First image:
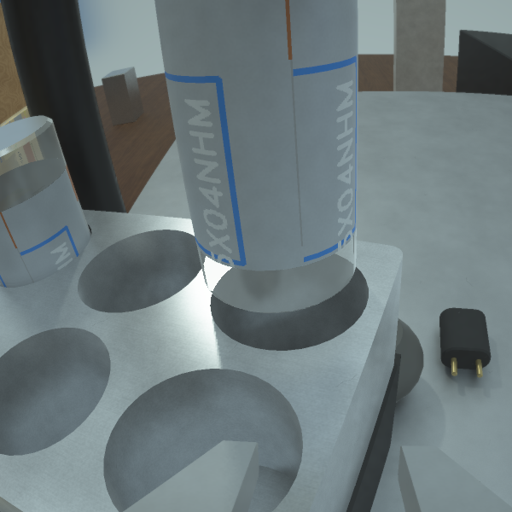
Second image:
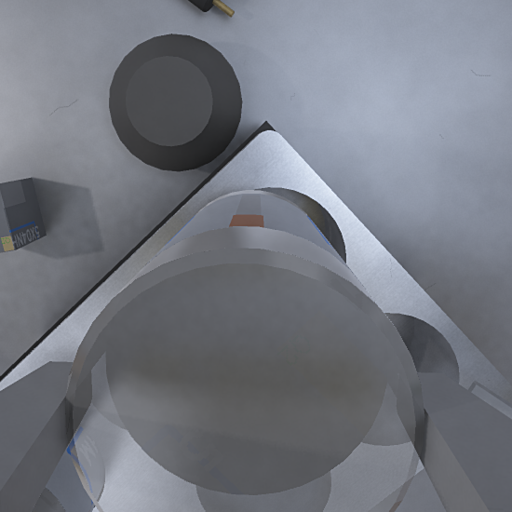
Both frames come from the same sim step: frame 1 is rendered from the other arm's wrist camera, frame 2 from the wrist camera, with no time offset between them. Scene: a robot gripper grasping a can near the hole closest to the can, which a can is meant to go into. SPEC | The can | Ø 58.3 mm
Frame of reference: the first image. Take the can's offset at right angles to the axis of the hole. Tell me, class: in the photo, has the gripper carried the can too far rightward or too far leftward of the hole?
It has carried it too far leftward.
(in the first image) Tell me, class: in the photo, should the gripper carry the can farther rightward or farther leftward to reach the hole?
It should carry it farther rightward.
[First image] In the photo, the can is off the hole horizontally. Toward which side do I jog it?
The right side
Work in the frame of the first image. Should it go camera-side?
Yes.
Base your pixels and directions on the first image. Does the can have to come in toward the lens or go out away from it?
in
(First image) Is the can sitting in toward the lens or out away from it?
out
